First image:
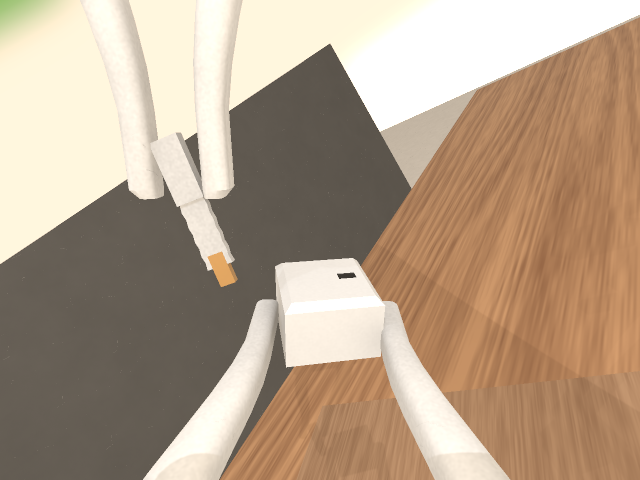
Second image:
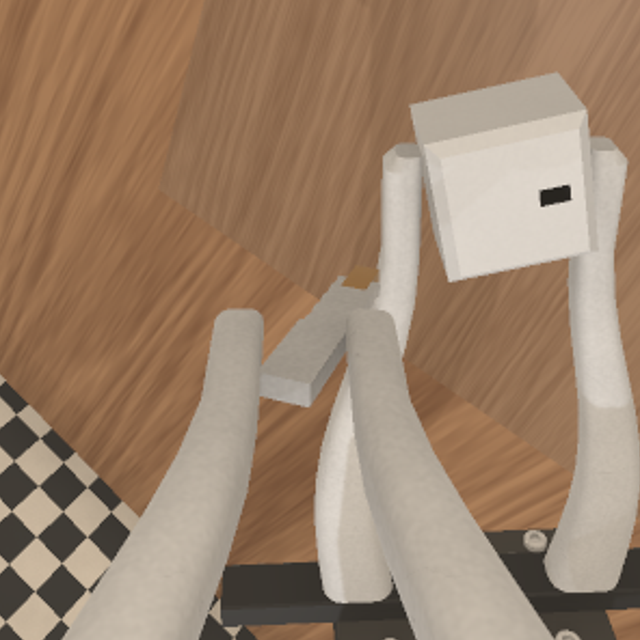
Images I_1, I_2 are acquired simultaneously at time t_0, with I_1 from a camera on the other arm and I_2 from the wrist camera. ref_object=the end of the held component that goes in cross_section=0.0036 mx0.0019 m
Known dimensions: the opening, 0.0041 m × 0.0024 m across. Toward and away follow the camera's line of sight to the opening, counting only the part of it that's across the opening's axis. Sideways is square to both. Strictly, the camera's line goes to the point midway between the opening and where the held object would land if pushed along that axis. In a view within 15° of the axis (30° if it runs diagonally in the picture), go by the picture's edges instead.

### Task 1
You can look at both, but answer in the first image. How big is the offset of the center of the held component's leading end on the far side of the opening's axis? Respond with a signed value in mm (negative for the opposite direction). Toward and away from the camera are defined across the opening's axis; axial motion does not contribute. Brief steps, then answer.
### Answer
The first image: tip at (229, 283), opening at (346, 275)
The second image: tip at (367, 273), opening at (555, 195)
Let g be the gap along the axis, d the offset away from the first image's camera, and s the offset to the right in the first image
s ≈ -27.7 mm
In the first image it looks -3.0 mm out along the axis: 0.89 g + 0.46 d + 0.07 s = -3.0
In the second image it looks -3.0 mm out along the axis: 0.55 g - 0.75 d + 0.37 s = -3.0
Solving: g = 2.8 mm, d = -7.6 mm
Answer: -7.6
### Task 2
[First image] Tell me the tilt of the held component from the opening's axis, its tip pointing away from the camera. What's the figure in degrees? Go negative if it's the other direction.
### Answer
-13
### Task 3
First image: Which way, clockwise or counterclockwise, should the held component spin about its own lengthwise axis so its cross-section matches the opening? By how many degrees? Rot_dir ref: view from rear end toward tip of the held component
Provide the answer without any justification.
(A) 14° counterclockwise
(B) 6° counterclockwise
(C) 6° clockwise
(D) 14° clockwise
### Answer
A
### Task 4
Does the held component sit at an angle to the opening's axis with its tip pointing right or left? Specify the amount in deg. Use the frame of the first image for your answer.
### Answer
Right, 21°
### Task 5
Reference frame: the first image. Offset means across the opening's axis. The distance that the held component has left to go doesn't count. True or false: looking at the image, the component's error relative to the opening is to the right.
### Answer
False
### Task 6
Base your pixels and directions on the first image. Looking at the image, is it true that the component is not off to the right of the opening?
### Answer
Yes
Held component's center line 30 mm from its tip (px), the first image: (172, 155)
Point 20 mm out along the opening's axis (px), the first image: (349, 198)
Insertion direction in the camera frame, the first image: [-0.01, 0.92, 0.40]
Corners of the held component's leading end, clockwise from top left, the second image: (356, 265), (380, 269), (379, 281), (355, 276)
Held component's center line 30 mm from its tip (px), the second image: (294, 373)
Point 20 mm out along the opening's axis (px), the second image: (601, 274)
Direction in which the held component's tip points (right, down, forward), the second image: [0.34, -0.29, 0.89]
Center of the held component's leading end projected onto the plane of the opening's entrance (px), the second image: (366, 262)
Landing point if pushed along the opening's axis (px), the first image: (230, 294)
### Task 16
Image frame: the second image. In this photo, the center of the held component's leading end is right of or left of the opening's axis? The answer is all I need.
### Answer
Left
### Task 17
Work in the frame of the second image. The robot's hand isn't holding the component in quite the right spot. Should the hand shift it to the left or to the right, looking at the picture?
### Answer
It should shift it to the right.
